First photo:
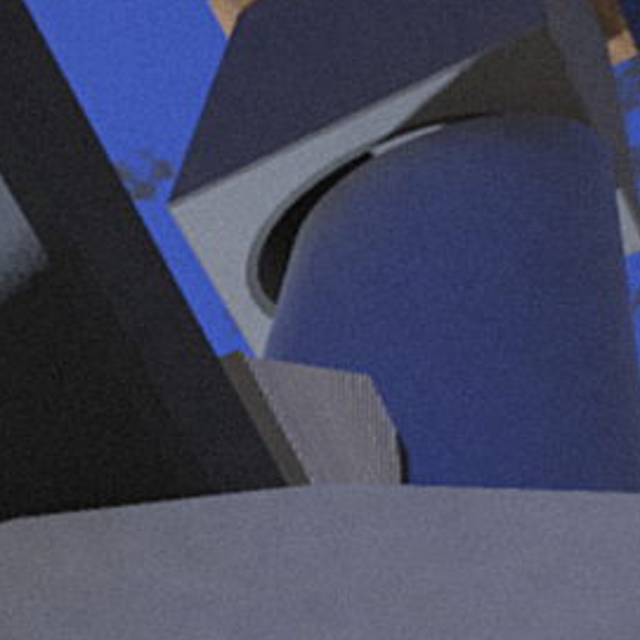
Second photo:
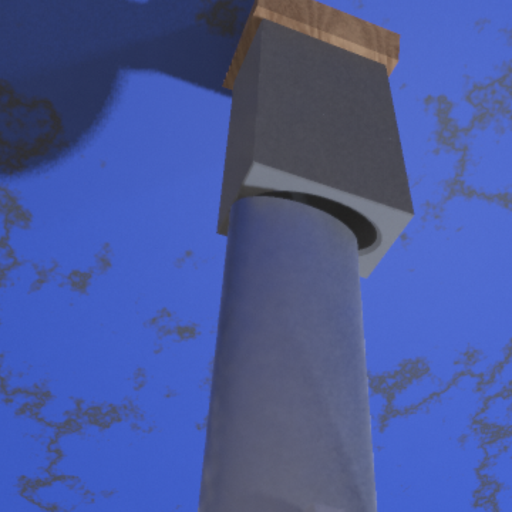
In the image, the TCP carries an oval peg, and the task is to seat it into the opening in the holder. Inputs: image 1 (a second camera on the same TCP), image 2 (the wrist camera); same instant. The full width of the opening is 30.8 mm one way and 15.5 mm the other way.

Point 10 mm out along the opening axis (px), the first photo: (404,271)
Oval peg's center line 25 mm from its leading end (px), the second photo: (293,322)
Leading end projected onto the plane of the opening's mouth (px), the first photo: (450,203)
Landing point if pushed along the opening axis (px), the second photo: (294,220)
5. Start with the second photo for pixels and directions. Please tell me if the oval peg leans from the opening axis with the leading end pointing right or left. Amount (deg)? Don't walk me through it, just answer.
0.7° right
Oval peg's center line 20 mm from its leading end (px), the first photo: (442,297)
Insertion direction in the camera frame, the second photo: [0.01, -0.64, 0.77]
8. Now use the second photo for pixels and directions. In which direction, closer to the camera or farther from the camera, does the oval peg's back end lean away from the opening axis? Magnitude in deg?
2.3° farther
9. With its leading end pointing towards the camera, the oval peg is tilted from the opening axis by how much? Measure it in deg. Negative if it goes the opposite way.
2.3
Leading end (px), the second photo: (295,227)
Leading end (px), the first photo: (450,212)
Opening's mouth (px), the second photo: (314,225)
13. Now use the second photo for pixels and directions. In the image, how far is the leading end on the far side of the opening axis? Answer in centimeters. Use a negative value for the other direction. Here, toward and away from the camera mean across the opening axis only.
-0.2
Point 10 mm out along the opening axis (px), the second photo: (315,258)
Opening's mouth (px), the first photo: (408,227)
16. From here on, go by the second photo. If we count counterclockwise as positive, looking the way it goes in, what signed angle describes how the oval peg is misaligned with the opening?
-3.4°
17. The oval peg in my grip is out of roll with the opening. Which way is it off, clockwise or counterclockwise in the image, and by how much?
Clockwise, by 3.4°.
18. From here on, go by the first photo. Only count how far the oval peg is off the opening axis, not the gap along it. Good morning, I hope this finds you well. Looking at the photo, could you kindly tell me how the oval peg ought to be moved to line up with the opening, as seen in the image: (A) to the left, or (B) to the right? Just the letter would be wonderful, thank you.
A
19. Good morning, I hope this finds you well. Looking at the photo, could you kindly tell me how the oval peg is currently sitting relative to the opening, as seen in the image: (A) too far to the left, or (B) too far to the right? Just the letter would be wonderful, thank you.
B
